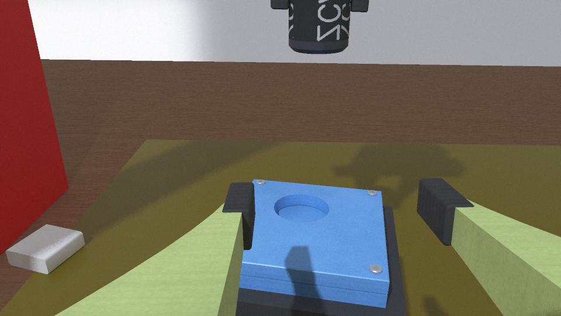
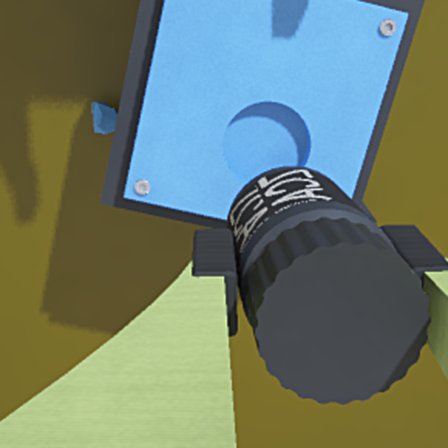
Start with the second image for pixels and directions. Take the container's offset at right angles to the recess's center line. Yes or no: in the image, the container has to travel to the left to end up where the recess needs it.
No
